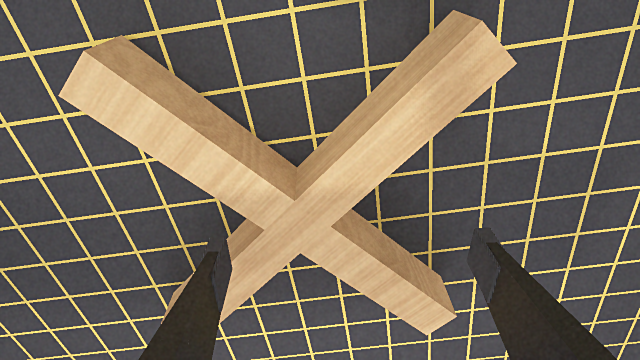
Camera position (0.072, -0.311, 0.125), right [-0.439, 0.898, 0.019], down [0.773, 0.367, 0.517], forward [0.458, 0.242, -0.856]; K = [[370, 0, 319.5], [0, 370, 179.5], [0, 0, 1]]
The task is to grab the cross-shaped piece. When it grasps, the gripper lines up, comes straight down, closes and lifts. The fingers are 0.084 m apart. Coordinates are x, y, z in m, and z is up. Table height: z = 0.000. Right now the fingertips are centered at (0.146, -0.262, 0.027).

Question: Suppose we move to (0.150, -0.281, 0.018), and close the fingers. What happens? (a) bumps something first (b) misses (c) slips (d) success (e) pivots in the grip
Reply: d
